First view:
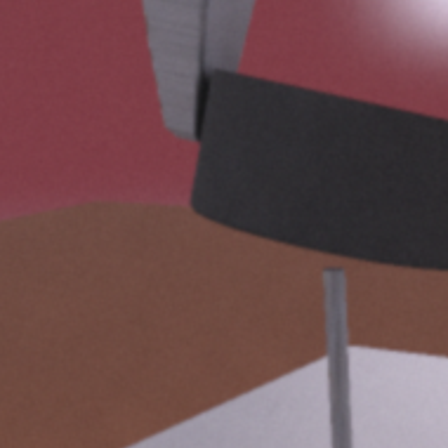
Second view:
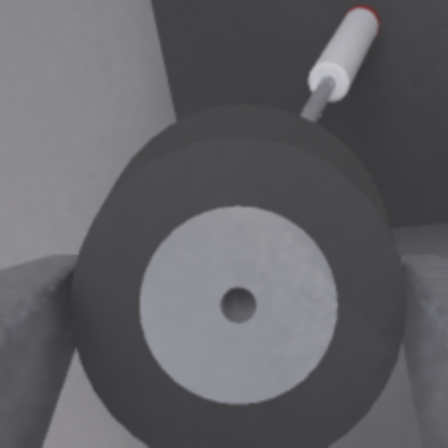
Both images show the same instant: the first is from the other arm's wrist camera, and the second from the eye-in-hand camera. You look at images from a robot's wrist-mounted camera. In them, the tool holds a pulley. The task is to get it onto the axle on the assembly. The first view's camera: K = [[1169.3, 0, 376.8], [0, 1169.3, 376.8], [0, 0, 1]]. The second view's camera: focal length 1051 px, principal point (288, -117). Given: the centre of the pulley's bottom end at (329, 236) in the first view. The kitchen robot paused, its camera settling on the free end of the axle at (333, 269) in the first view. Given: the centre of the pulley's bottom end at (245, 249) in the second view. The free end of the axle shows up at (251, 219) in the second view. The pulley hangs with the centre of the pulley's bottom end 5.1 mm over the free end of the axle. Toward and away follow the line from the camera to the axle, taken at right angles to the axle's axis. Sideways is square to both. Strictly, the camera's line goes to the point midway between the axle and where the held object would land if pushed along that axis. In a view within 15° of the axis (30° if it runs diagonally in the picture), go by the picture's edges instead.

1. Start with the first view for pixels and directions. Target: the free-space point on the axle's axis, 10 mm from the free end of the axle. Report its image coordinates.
(330, 200)

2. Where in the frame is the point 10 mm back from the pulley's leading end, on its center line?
(344, 166)

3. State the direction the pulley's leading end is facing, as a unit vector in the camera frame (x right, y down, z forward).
[-0.21, 0.95, 0.22]

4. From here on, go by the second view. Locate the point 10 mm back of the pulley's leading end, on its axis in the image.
(241, 276)

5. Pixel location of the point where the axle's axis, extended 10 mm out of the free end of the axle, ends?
(232, 253)

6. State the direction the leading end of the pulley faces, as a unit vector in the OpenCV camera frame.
[0.00, 0.00, 1.00]

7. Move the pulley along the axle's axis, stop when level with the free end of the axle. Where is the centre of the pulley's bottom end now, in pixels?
(254, 232)

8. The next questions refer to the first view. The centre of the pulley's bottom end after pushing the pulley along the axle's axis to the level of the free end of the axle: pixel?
(331, 272)

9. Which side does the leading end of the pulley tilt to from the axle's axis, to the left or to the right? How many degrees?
15° left

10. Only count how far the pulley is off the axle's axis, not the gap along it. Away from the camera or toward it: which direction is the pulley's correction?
Away from the camera.

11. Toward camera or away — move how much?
1.9 mm away from the camera.

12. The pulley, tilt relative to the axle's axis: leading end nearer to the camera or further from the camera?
Nearer
